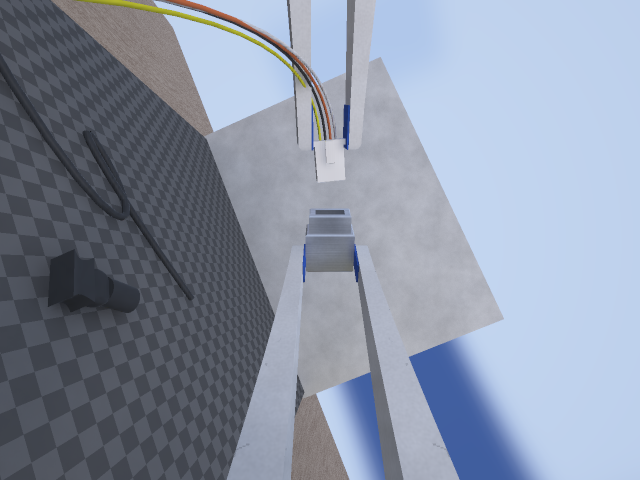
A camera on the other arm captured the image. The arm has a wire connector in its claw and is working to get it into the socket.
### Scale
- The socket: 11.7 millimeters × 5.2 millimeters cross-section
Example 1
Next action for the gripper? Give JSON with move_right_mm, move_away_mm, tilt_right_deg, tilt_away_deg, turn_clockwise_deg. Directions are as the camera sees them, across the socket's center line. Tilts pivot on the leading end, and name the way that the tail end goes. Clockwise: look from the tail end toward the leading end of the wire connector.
{"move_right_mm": -0.2, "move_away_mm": -4.6, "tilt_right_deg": 5, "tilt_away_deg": -3, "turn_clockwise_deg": 8}

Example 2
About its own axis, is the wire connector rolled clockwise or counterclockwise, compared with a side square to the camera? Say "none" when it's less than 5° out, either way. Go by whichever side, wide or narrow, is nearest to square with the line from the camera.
counterclockwise
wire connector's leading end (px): (330, 180)
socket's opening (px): (329, 212)
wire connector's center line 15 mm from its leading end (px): (328, 141)
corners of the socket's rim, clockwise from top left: (315, 210), (344, 210), (344, 214), (315, 214)
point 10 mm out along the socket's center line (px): (330, 187)

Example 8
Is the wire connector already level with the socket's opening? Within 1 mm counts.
no
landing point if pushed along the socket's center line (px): (330, 208)
